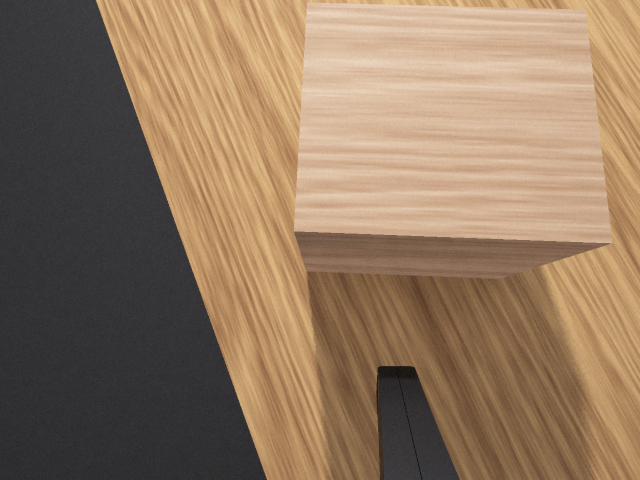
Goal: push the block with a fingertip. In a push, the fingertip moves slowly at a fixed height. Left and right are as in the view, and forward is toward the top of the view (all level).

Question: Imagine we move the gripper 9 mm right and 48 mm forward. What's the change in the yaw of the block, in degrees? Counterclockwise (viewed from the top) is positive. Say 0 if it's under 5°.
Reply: 0

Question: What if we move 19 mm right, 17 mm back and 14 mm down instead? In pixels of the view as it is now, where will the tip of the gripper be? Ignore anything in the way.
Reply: (449, 429)

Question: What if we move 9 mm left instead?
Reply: (364, 376)
